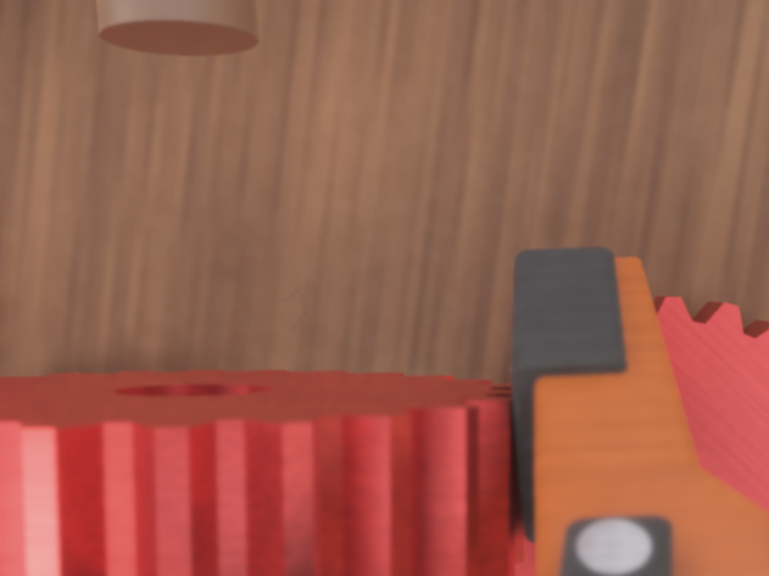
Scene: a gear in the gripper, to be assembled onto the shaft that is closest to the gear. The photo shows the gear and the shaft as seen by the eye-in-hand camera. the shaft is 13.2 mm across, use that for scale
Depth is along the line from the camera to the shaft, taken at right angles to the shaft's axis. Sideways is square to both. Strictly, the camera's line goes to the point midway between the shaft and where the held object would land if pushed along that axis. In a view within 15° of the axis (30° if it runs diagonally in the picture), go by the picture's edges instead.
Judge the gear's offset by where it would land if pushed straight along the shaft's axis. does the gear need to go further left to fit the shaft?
no
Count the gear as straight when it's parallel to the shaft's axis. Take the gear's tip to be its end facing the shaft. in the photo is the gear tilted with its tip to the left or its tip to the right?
right
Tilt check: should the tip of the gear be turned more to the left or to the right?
left
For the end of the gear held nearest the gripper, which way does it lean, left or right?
left
